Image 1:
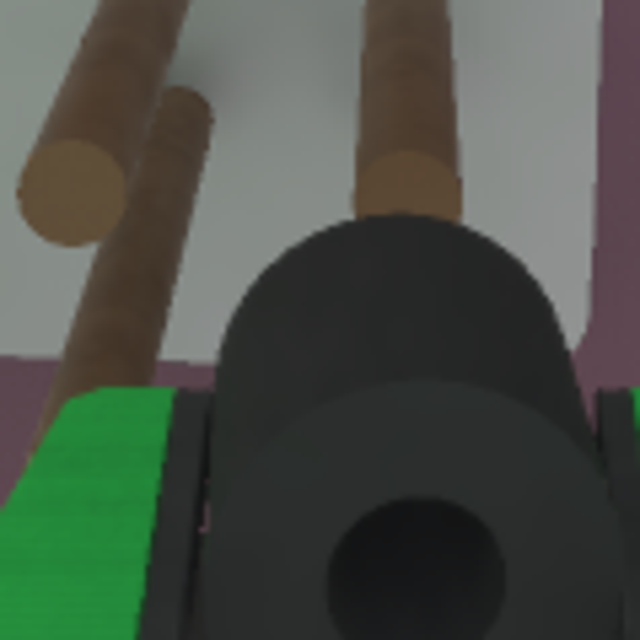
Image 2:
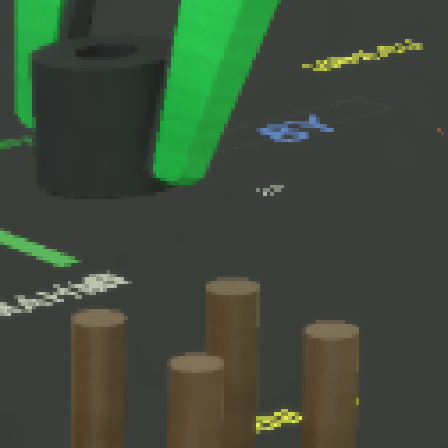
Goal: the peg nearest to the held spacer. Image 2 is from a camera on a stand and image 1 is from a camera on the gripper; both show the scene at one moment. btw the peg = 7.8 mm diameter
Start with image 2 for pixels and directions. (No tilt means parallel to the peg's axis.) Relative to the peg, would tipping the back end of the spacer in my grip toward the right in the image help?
Yes

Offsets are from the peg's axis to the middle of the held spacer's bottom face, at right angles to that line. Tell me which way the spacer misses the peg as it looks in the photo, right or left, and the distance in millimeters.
Right, 1.7 millimeters

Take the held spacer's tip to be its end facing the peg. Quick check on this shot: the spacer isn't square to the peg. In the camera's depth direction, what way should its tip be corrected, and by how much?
Away from the camera, 3°

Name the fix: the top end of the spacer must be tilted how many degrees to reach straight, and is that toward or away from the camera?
3 degrees toward the camera
